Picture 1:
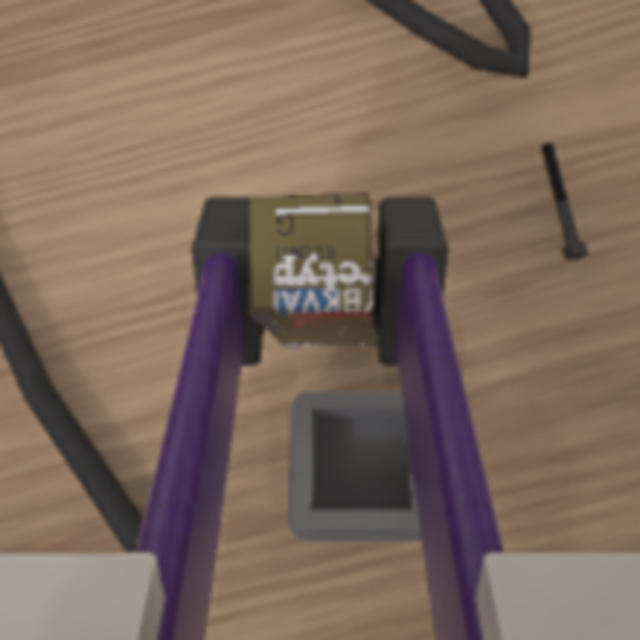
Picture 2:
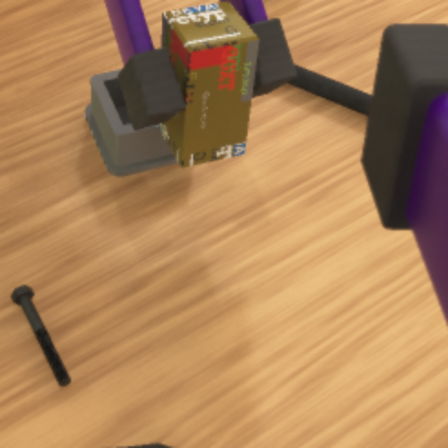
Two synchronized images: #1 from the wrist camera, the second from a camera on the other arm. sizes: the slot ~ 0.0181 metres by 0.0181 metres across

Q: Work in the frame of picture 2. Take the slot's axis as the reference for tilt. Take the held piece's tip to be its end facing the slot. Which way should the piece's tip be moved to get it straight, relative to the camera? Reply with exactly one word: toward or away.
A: away
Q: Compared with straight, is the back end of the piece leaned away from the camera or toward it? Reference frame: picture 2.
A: Away from the camera
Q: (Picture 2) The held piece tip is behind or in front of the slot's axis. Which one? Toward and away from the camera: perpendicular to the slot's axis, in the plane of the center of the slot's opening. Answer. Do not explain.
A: in front
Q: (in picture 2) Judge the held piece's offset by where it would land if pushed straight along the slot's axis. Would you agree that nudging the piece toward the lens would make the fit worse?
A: Yes
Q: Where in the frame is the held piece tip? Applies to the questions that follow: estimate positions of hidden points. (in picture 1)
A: (330,301)
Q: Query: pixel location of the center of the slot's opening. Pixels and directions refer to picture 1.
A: (360,458)
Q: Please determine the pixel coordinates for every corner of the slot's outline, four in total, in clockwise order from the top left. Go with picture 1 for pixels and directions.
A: (311,408), (409,407), (413,510), (310,510)
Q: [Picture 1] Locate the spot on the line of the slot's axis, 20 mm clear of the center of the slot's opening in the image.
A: (361,445)
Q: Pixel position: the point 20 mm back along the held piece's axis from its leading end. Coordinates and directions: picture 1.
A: (319,276)
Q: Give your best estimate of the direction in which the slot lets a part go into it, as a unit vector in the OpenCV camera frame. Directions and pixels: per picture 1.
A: [0.05, 0.32, 0.95]
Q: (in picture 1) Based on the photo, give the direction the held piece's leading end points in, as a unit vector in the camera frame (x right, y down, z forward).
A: [0.09, 0.21, 0.97]
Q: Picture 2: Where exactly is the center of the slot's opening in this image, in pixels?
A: (144,95)
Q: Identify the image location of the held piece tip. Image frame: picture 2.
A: (200,142)
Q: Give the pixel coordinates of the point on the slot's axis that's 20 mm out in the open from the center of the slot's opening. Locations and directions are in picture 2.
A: (145,39)
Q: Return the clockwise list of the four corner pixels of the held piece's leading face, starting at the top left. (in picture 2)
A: (161,129), (216,118), (240,155), (183,167)
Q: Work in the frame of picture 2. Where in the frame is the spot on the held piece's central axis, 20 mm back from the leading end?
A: (205,77)
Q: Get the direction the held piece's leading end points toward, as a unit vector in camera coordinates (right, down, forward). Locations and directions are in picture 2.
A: [-0.02, 0.76, 0.65]
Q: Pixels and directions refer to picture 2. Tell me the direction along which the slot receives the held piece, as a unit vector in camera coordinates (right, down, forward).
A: [-0.02, 0.68, 0.73]
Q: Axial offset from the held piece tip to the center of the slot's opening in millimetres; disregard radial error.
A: 7 mm
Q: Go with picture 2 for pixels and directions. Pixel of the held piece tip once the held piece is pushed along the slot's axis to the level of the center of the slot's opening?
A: (198,161)
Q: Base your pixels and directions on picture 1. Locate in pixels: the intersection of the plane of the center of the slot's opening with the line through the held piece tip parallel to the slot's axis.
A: (331,313)
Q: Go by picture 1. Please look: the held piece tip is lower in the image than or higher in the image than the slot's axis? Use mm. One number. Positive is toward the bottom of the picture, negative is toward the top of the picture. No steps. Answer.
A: -27
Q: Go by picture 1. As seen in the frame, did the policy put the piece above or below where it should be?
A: Above
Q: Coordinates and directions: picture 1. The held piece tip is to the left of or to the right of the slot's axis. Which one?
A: left
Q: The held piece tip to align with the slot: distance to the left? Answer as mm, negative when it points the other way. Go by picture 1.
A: -5
